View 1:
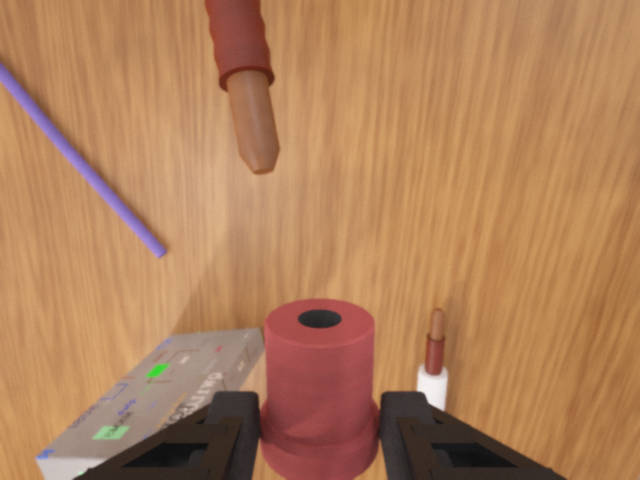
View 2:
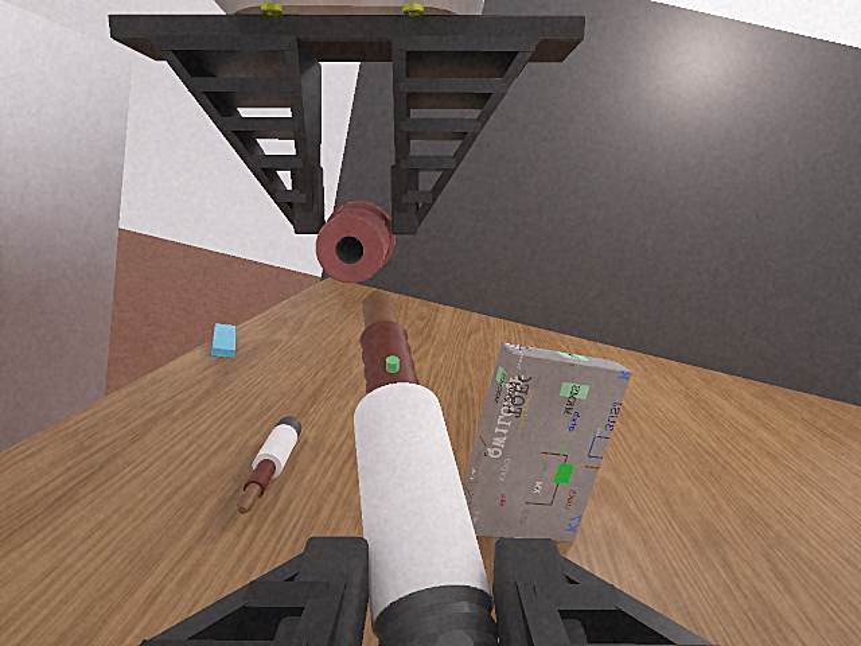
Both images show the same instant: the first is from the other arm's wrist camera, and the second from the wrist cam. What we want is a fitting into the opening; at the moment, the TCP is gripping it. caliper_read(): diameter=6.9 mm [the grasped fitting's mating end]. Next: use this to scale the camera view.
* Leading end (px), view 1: (263, 171)
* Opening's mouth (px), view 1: (319, 318)
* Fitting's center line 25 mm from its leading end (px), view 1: (238, 31)
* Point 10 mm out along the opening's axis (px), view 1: (319, 260)
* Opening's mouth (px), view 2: (349, 250)
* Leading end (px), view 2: (376, 296)
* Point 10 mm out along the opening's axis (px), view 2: (343, 257)
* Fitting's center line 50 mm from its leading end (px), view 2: (409, 479)
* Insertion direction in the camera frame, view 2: [0.01, -0.32, 0.95]
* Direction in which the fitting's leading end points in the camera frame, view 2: [-0.18, -0.58, 0.79]
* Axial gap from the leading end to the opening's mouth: 23.7 mm
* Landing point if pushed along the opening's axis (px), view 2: (385, 273)
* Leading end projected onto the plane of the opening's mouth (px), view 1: (267, 303)

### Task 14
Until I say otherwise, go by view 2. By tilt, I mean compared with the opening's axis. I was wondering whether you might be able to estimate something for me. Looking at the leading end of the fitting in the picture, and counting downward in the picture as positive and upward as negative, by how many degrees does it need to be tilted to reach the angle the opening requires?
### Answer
+18°

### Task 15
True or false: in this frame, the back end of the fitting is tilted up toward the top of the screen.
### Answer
False

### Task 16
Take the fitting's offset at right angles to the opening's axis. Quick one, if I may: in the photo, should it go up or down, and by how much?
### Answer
Up, 6.2 mm

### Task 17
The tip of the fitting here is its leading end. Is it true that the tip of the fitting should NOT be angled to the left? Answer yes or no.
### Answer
yes

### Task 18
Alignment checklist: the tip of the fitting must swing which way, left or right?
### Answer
right

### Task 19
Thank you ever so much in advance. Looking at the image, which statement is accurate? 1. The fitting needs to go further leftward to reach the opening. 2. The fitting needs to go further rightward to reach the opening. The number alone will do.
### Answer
1

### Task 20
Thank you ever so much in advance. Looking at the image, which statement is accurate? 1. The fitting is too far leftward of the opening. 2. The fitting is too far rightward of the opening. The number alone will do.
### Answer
2

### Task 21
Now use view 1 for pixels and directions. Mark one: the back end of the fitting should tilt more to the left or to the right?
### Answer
right

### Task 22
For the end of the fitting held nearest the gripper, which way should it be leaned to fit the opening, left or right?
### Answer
right

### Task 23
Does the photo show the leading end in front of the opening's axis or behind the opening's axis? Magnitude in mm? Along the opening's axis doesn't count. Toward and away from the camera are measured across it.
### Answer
Behind, 6.8 mm

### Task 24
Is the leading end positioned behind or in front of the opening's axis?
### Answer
Behind
